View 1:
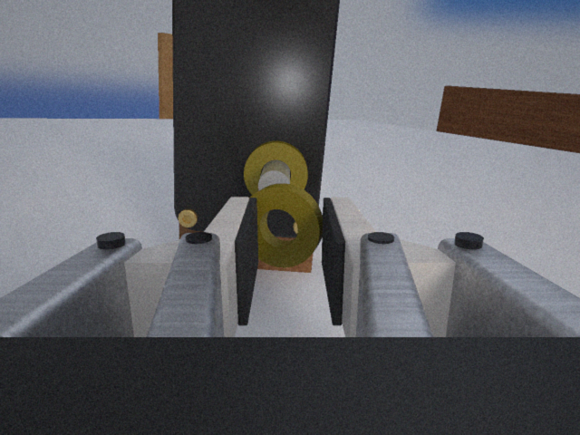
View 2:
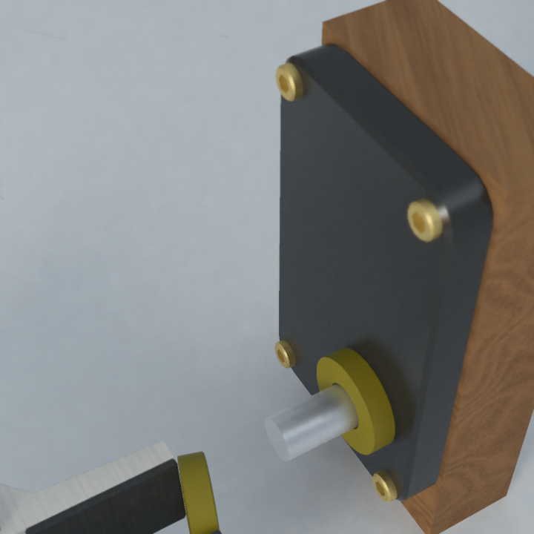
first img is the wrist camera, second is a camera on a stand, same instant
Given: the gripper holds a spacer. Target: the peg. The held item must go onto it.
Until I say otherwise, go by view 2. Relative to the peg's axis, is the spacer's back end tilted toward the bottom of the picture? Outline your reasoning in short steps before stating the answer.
Leading end at (212, 506)
10 mm back along its center line: (163, 516)
If it were straight, that would be at (167, 529)
The difference has a component of 13.6 px toward the top of the picture
At about 5.18 px/mm, that's 13.6 / 5.18 = 2.6 mm
Its back end leans asin(2.6 / 10) = 15° that way, so its leading end points toward the bottom of the picture
Final answer: no
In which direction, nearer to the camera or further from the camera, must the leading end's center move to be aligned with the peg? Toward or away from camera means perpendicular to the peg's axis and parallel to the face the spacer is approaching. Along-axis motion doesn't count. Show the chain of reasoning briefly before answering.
View 2: leading end at (212, 506), peg at (276, 439)
View 1: leading end at (284, 222), peg at (274, 186)
Let g be the gap along the axis, d the offset away from view 2's camera, and s the offset downward in view 2
s ≈ 6.2 mm
In view 2 it looks 17.1 mm out along the axis: 0.96 g + 0.28 d = 17.1
In view 1 it looks 9.3 mm out along the axis: 0.24 g + 0.88 d + 0.4 s = 9.3
Solving: g = 16.9 mm, d = 3.1 mm
Final answer: nearer
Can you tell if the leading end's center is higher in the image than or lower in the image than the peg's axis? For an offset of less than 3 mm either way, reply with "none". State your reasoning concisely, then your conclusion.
Leading end at (212, 506), peg at (276, 439)
Gap along the axis ≈ 16.9 mm
Pushed straight on, it lands at (286, 469)
Its miss has a component of 30.8 px toward the bottom of the picture
Scale that way ≈ 4.99 px/mm
Offset = 30.8 / 4.99 = 6.2 mm
Final answer: lower
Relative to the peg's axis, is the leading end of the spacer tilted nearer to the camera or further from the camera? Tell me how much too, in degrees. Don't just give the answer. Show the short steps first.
If it were straight, the spacer would be seen about 78° from end-on
It's seen about 87° from end-on
Its back end leans 87 - 78 = 9° further from the camera, so its leading end points nearer to the camera
Final answer: nearer, 9°
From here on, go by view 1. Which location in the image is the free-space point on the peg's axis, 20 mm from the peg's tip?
(271, 204)
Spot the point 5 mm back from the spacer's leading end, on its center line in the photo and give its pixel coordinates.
(278, 228)
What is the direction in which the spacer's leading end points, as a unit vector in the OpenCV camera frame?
[0.30, -0.28, 0.91]
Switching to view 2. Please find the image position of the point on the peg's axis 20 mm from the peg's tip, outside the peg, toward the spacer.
(188, 482)
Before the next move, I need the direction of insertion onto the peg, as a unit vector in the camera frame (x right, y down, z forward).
[0.87, -0.37, 0.34]
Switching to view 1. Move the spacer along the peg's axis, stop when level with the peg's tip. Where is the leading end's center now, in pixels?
(285, 205)
